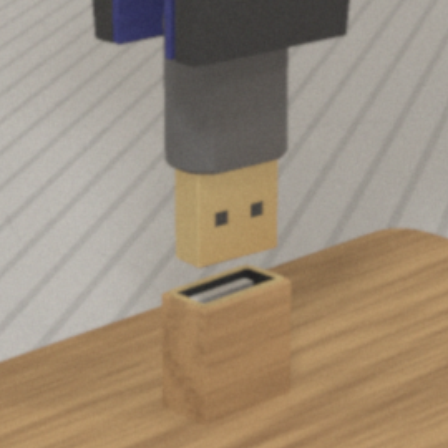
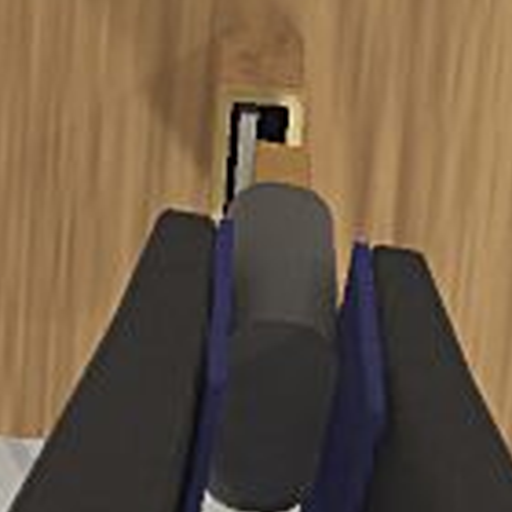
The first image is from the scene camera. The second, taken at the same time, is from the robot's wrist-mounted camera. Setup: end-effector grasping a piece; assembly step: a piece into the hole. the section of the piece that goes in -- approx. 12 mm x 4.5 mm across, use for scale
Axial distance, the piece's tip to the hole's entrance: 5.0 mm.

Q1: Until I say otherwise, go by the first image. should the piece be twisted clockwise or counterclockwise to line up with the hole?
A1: counterclockwise
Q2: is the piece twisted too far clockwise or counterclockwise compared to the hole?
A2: clockwise
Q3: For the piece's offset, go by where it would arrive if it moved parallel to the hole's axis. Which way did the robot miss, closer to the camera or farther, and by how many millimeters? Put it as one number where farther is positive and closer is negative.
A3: -1.9 mm
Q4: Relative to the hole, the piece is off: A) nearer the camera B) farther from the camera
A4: A
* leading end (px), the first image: [226, 253]
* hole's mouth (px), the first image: [226, 285]
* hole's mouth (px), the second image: [255, 173]
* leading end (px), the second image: [270, 211]
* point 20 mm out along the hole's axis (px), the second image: [252, 269]
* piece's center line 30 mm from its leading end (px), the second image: [268, 377]
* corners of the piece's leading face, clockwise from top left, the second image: [255, 138], [310, 148], [284, 283], [229, 274]
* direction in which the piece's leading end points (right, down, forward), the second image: [0.01, -0.26, 0.97]
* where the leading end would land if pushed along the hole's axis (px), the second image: [270, 189]
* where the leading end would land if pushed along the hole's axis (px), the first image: [226, 291]
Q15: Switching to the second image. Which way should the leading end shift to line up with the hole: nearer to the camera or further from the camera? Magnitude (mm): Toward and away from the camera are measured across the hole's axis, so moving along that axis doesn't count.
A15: nearer, 1.4 mm
